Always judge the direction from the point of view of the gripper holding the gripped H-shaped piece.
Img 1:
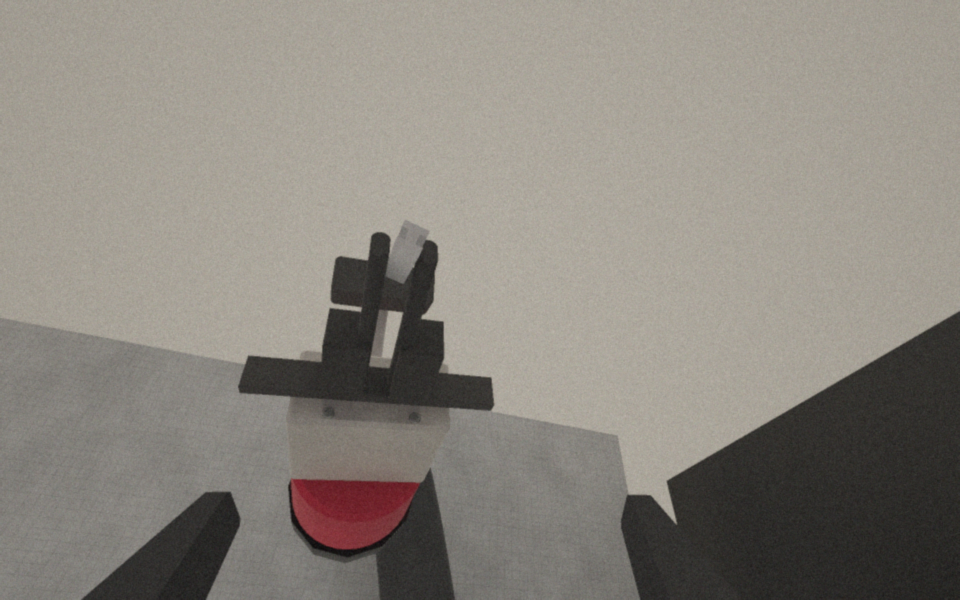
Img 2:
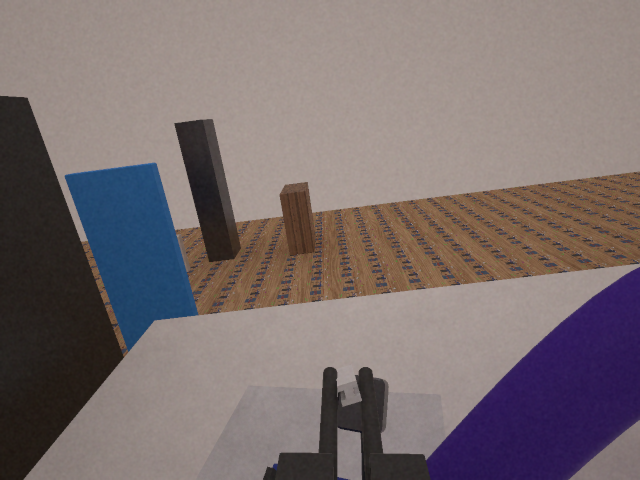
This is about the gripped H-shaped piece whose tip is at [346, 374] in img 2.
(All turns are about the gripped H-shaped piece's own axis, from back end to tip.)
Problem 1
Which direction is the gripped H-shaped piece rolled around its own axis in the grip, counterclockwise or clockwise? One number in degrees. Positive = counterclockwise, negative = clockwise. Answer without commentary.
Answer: +16
